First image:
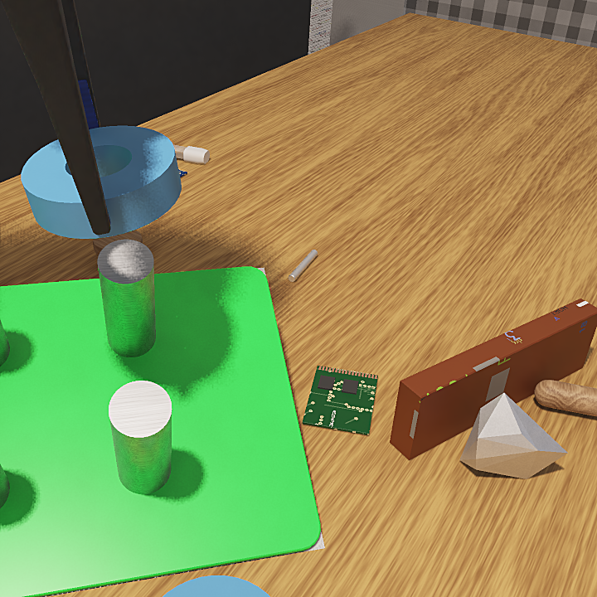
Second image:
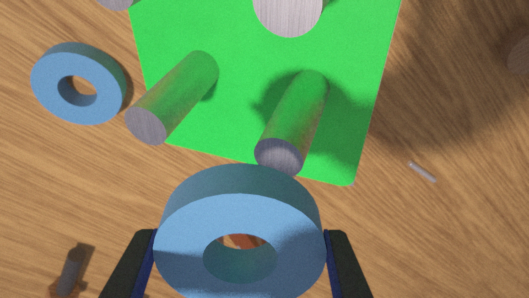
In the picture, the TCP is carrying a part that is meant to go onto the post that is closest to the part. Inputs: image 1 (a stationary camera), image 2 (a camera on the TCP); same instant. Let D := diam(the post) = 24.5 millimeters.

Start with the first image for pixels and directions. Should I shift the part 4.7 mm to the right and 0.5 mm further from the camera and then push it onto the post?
No. Swing the part's rear end 8° to the right and 19° nearer to the camera, pivoting on its leading end. Then make that move, and push it straight on.

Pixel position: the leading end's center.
[108, 196]

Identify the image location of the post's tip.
[125, 261]

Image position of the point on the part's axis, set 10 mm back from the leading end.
[102, 174]

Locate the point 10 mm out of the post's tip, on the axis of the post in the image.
[124, 247]

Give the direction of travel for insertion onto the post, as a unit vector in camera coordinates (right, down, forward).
[-0.14, 0.55, 0.83]

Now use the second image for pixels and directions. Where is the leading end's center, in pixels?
[242, 225]

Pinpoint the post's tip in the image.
[278, 158]

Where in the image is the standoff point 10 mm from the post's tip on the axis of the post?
[271, 172]

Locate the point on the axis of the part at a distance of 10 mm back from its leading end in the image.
[241, 246]

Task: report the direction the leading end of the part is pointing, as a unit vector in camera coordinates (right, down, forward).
[-0.01, -0.54, 0.84]

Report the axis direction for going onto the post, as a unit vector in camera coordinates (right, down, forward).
[0.32, -0.62, 0.72]

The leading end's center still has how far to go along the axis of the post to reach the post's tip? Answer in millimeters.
44.6 mm

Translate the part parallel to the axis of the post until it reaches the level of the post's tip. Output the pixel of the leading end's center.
[277, 150]

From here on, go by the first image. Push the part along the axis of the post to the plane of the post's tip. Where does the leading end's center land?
[115, 262]
